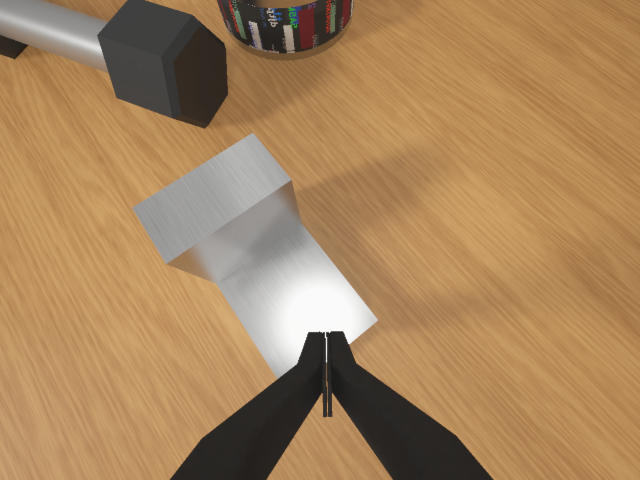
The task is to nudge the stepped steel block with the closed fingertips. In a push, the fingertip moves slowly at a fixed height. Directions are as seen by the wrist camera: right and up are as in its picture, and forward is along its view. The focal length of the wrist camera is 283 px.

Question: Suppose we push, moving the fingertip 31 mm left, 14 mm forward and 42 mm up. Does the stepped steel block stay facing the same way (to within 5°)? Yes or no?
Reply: Yes

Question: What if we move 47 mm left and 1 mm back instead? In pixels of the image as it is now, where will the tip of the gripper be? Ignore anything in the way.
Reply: (205, 344)

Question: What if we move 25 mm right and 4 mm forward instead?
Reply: (386, 340)

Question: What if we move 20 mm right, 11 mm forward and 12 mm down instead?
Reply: (373, 361)

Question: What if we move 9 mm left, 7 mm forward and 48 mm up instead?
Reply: (303, 222)

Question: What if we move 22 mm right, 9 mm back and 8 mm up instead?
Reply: (387, 332)
